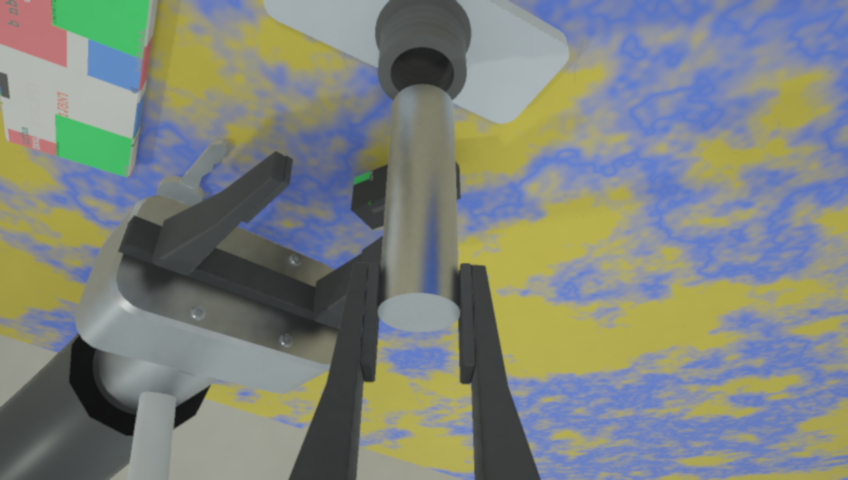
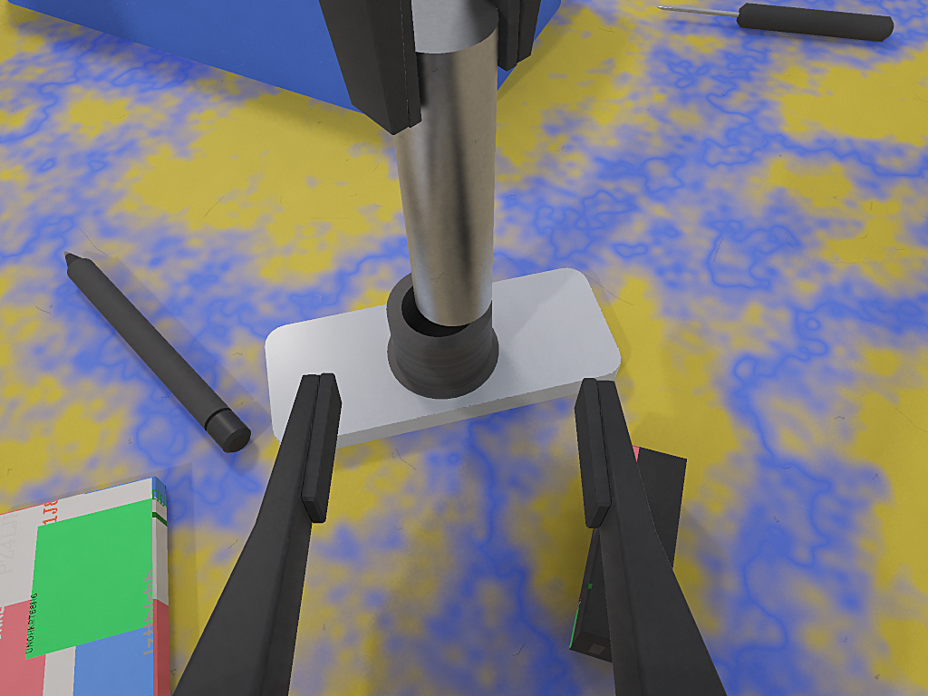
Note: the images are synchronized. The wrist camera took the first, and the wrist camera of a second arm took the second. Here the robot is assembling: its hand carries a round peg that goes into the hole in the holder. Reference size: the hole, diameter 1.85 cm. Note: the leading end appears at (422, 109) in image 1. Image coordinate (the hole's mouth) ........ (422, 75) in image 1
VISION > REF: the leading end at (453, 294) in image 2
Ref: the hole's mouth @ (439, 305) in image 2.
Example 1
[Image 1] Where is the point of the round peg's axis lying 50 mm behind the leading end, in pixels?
(420, 253)
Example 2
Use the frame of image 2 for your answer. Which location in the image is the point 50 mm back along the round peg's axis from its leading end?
(443, 108)
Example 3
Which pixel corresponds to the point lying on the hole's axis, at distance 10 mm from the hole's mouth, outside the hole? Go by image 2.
(437, 279)
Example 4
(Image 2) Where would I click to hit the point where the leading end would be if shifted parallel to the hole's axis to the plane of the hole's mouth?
(454, 317)
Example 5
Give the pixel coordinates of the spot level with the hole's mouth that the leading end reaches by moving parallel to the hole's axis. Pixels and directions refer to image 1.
(423, 89)
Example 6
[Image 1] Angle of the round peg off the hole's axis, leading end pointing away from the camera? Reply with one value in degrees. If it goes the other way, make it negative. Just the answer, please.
0
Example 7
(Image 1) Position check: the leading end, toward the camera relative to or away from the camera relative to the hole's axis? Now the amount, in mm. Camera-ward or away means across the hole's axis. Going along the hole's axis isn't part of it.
away, 5 mm
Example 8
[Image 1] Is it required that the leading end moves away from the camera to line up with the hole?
no
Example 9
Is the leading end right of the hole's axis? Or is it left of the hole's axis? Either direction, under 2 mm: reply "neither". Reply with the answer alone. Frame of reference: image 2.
right
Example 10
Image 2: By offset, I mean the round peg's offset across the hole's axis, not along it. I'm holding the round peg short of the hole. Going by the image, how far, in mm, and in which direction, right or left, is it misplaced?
3 mm, right
